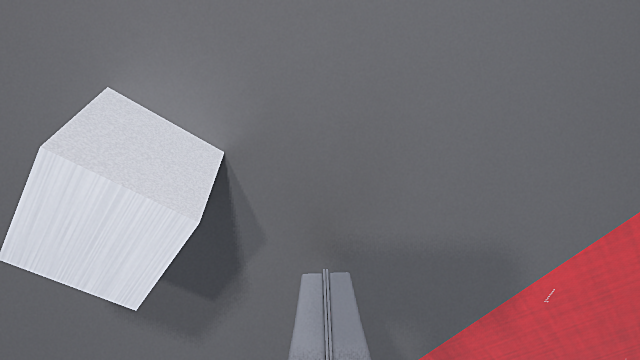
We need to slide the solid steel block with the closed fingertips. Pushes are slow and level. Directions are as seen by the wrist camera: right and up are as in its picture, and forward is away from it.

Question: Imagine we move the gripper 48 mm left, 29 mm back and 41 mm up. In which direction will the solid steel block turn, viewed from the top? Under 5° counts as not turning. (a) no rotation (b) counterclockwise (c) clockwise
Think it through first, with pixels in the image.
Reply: The push goes from [326, 285] to [136, 155].
In the image, it goes mostly left.
The center of mass is at [122, 200]. Projected to the push's height, it's at [128, 191].
The push's line passes above the center of mass.
Pushing left, above the center of mass, turns it counterclockwise.
Answer: b
